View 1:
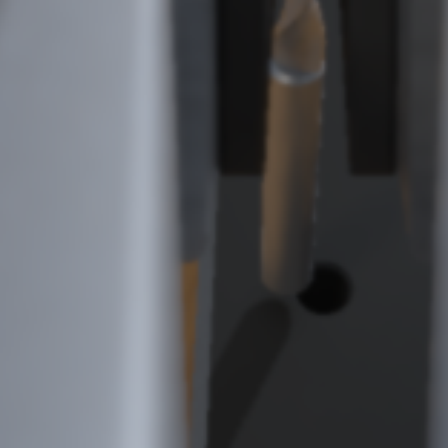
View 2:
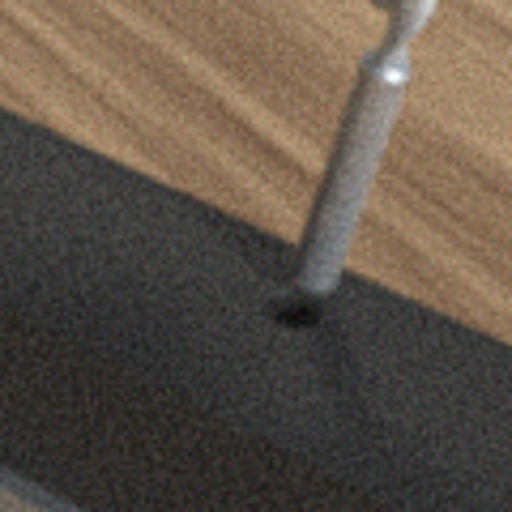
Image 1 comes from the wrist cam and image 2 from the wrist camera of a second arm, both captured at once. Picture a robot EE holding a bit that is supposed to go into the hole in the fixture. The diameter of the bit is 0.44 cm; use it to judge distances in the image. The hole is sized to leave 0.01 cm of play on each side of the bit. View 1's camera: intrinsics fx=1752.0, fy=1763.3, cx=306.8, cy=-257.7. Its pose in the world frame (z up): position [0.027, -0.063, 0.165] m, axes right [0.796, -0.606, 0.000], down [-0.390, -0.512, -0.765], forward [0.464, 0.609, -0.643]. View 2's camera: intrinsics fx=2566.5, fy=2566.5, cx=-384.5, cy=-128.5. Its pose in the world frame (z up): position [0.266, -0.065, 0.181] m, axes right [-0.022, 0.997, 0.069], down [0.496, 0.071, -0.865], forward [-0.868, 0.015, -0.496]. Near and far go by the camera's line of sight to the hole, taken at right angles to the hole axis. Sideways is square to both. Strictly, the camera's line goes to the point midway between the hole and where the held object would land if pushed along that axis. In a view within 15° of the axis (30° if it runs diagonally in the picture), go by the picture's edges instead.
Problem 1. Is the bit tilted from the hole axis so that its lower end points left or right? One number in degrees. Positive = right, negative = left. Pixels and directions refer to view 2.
-4

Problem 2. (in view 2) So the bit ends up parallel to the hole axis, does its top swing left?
yes

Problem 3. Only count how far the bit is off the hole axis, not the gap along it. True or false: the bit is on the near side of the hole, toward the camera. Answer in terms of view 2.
False

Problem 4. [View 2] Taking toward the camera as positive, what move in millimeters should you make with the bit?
3.0 mm

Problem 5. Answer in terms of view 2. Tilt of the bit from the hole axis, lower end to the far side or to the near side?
far side

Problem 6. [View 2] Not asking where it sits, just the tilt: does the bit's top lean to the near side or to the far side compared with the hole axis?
near side
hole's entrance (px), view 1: (322, 288)
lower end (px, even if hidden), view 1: (286, 276)
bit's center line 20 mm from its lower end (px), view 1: (293, 113)
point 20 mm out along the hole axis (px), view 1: (324, 143)
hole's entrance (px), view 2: (292, 309)
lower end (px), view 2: (311, 279)
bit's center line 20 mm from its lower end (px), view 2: (369, 113)
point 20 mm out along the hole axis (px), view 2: (337, 132)
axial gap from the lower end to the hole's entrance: 1.7 mm
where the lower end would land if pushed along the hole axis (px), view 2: (307, 293)
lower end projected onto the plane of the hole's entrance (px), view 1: (286, 287)

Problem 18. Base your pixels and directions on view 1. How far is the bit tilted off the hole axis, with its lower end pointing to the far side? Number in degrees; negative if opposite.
-4

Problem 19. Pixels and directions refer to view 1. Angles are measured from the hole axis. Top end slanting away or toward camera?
away

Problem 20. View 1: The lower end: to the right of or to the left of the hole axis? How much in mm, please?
3.1 mm left

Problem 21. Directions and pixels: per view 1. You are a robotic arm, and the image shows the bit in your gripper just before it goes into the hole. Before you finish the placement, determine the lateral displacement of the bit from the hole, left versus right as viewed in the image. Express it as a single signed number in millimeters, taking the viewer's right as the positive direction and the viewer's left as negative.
-3.1 mm
